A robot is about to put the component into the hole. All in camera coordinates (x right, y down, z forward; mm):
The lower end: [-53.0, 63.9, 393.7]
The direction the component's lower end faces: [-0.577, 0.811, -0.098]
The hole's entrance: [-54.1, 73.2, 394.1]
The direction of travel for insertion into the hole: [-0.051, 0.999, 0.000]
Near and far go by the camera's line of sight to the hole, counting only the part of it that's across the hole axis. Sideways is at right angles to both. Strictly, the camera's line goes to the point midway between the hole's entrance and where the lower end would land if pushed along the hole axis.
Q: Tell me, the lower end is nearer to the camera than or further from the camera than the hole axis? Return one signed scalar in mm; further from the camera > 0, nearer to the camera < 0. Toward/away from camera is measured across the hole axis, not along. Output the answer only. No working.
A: -1
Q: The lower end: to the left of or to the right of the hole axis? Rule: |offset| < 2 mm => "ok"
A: ok
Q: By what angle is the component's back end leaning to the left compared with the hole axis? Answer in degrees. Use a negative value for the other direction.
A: -33
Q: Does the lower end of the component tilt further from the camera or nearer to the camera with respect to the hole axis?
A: Nearer
